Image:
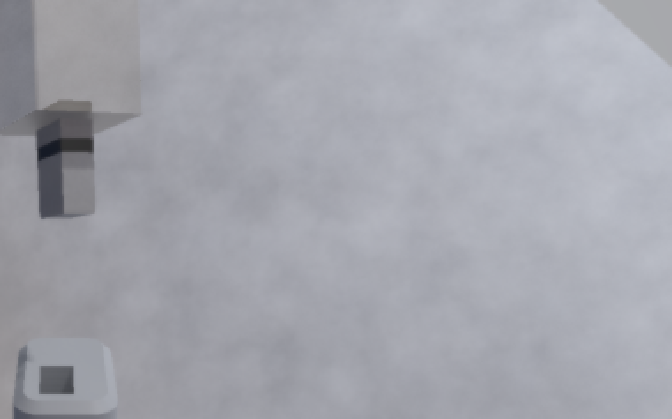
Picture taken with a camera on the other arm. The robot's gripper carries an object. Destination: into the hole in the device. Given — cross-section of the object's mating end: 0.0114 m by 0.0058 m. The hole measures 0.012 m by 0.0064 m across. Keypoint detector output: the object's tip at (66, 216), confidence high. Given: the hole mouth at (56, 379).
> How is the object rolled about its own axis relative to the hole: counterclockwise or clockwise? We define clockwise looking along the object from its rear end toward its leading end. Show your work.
Across its leading end, its midline runs from (52, 216) to (81, 216)
Matched to the hole, that would run from (50, 216) to (82, 215)
So it's rolled about 22° counterclockwise
Final answer: Counterclockwise
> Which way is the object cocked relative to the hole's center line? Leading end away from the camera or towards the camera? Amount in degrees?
18° towards
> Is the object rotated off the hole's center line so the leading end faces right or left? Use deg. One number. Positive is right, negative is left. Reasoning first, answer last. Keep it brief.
Leading end at (66, 216)
30 mm back along its center line: (60, 39)
If it were straight, that would be at (67, 31)
The difference has a component of 7.3 px left
At about 6.07 px/mm, that's 7.3 / 6.07 = 1.2 mm
Its rear end leans asin(1.2 / 30) = 2° that way, so its leading end points right
Final answer: 2
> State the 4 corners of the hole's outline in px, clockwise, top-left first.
(40, 365), (73, 365), (74, 393), (38, 393)
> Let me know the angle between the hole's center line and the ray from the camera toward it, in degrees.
64
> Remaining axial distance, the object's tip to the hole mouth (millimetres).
31.3 mm
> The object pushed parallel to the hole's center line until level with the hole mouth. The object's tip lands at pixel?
(66, 379)
